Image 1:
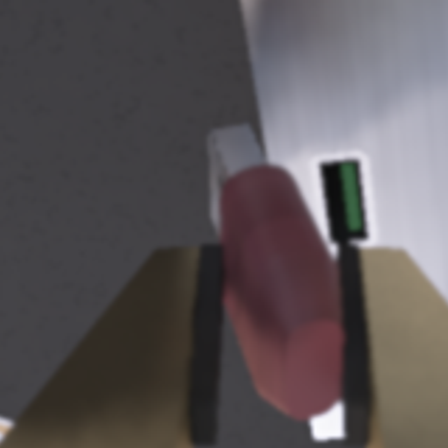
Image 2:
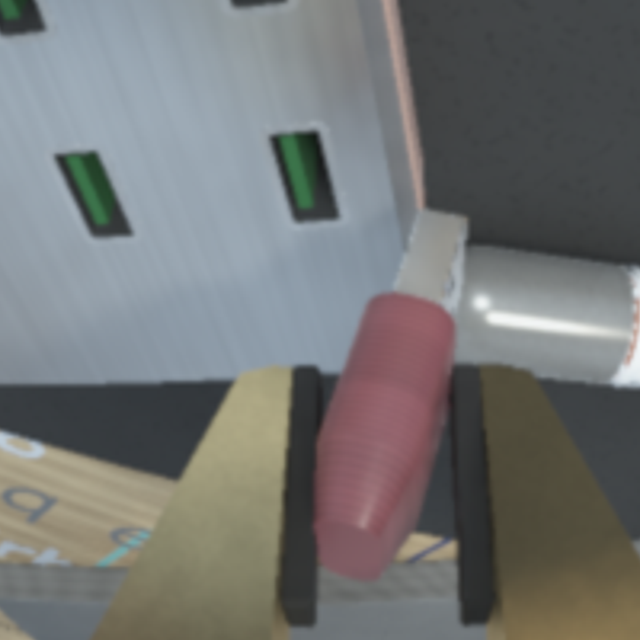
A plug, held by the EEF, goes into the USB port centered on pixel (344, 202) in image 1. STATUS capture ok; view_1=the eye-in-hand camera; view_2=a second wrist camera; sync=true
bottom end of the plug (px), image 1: [229, 172]
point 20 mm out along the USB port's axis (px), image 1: [352, 323]
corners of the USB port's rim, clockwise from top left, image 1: [317, 161], [360, 156], [369, 240], [329, 244]
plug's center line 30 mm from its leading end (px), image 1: [307, 355]
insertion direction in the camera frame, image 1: [0.00, -0.60, 0.80]
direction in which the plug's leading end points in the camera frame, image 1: [-0.27, -0.56, 0.79]
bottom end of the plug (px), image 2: [441, 251]
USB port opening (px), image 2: [305, 178]
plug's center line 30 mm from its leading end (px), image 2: [355, 528]
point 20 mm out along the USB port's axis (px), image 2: [294, 352]
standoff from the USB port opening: 3 mm
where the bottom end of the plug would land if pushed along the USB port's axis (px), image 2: [439, 225]
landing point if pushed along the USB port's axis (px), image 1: [230, 153]
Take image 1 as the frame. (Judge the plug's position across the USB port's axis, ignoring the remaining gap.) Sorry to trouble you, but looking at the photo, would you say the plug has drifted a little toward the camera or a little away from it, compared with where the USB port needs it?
toward
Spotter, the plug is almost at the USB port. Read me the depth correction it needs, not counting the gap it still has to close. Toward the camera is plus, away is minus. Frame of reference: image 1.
-7 mm
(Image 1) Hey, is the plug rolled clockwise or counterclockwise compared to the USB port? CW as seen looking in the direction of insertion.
clockwise
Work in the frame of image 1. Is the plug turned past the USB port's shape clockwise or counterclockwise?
clockwise
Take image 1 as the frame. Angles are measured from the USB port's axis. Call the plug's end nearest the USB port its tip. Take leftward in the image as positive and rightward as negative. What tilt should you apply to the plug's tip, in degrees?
-15°
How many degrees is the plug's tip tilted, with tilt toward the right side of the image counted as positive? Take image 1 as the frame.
-15°
